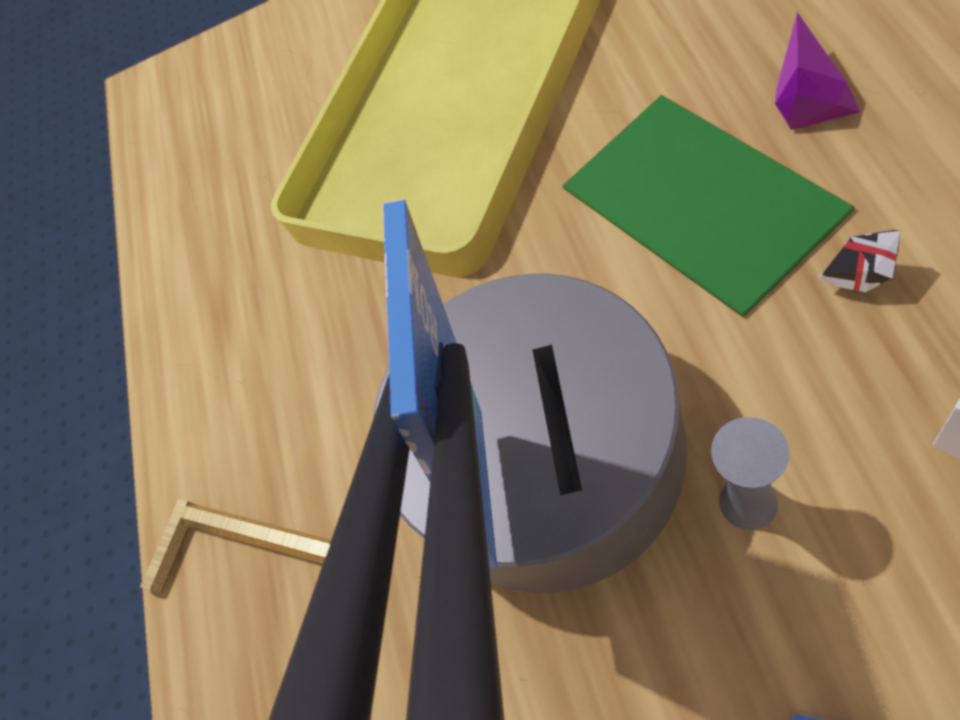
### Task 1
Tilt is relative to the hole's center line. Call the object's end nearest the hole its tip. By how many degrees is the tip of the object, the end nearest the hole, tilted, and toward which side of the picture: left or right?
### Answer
6.9° to the left
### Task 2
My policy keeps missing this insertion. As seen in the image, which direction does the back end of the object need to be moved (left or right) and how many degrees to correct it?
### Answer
Left, 6.9 degrees
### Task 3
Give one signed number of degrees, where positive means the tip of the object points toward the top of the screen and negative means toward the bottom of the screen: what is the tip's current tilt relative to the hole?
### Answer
-3.4
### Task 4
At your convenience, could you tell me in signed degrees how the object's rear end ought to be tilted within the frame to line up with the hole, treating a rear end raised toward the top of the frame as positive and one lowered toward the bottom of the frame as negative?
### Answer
-3.4°
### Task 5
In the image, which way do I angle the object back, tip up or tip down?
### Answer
Tip up
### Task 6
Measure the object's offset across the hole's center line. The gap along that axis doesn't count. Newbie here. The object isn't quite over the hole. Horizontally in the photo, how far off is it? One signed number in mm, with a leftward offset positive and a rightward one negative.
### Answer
+18.3 mm
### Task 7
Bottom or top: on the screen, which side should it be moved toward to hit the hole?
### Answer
top
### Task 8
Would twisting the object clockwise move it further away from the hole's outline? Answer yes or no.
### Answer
Yes
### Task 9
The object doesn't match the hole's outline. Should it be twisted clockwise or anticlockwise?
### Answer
anticlockwise
